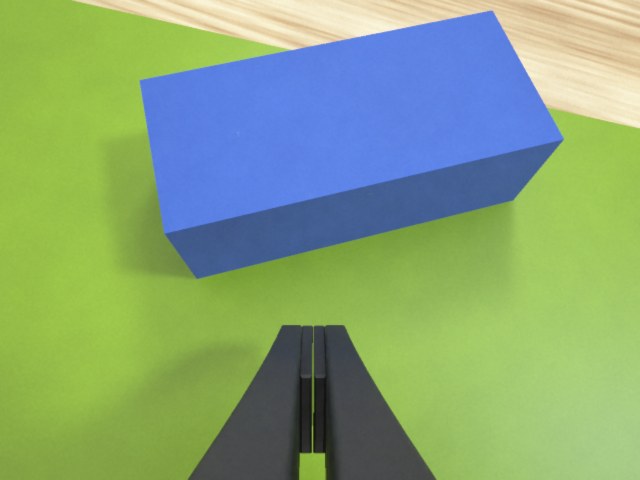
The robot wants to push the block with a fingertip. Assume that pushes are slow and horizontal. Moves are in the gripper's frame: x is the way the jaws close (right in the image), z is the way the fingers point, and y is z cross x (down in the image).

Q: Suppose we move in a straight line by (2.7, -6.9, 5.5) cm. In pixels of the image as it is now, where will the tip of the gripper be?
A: (402, 63)

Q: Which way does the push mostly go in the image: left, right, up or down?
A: up

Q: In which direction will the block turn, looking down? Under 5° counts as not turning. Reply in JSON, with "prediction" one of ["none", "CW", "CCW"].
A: {"prediction": "CCW"}

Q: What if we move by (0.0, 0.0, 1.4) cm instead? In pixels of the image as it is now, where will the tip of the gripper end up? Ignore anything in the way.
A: (313, 331)

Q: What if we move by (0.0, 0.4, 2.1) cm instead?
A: (313, 331)
